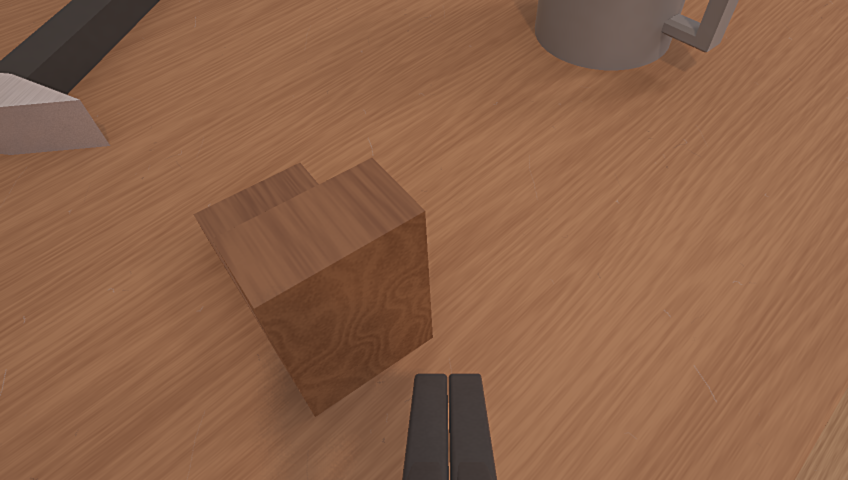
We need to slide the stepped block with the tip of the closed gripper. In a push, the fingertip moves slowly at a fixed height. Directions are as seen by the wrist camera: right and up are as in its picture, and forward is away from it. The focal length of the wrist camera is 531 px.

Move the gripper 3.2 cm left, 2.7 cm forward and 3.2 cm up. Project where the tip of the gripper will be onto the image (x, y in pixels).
[329, 249]

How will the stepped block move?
It slides along with almost no turn.
